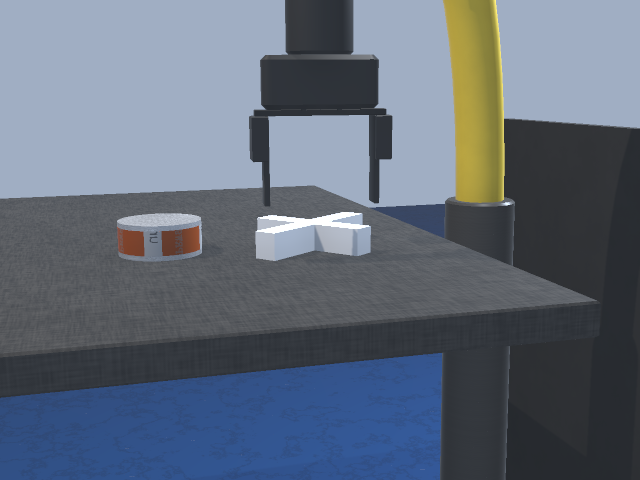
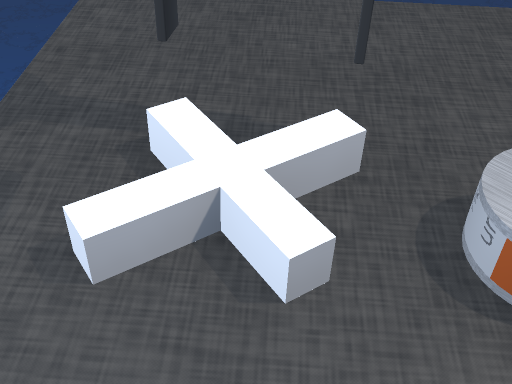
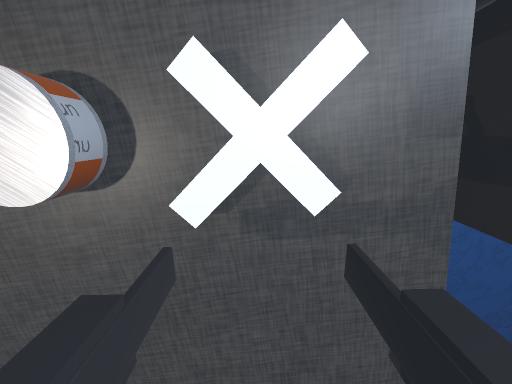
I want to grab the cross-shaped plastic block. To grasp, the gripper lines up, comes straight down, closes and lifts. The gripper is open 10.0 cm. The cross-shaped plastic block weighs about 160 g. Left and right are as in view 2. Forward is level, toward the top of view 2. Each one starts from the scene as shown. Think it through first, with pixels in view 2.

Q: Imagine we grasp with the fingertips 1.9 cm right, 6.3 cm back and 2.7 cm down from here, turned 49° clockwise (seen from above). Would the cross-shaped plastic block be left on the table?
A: Open fingertips: [248, 106] and [363, 214]
Their height above the table: 3.0 cm
Way in: clear.
Between the pads: nothing. They close 0.2 cm short of it.
Answer: Yes.

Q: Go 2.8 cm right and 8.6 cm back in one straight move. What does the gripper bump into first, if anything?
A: Path of the gripper's tip: [261, 43] to [329, 134]
Height above the table: 5.7 cm to 5.7 cm
Nothing is in the way.
Answer: Nothing

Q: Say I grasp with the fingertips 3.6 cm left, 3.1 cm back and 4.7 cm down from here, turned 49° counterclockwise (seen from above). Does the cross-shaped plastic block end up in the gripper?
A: Open fingertips: [110, 180] and [264, 119]
Their height above the table: 1.0 cm
Way in: clear.
The fingers overlap it by 1.8 cm from their tips.
Width at the pads: 2.6 cm
Once gripped, the pads press on it head-on.
Weight: about 160 g
Center of mass: [228, 186], 4.3 cm horizontally from the middle of where it's gripped
The pads can hold that.
Answer: Yes

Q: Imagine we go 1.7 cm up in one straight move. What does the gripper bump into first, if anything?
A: Path of the gripper's tip: [261, 43] to [263, 13]
Height above the table: 5.7 cm to 7.4 cm
Nothing is in the way.
Answer: Nothing

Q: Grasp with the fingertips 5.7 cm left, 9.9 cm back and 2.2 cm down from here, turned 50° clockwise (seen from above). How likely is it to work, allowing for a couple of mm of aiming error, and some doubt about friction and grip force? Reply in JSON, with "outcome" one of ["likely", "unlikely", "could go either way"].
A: Open fingertips: [96, 131] and [176, 265]
Their height above the table: 3.4 cm
Way in: clear.
Between the pads: nothing. They close 0.7 cm short of it.
Answer: {"outcome": "unlikely"}

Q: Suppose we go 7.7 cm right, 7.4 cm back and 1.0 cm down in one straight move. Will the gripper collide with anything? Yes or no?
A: Path of the gripper's tip: [261, 43] to [431, 140]
Height above the table: 5.7 cm to 4.7 cm
Nothing is in the way.
Answer: No

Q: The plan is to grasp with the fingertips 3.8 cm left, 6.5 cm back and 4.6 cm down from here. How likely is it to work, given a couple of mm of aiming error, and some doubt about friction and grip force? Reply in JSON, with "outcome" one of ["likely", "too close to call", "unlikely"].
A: Open fingertips: [91, 170] and [282, 198]
Their height above the table: 1.0 cm
Way in: a finger hits the cross-shaped plastic block at [291, 159].
Answer: {"outcome": "unlikely"}

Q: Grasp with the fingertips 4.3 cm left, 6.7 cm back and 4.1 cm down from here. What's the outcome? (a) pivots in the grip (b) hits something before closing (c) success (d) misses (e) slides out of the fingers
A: Open fingertips: [79, 164] and [273, 193]
Their height above the table: 1.6 cm
Way in: a finger hits the cross-shaped plastic block at [283, 163].
Answer: b
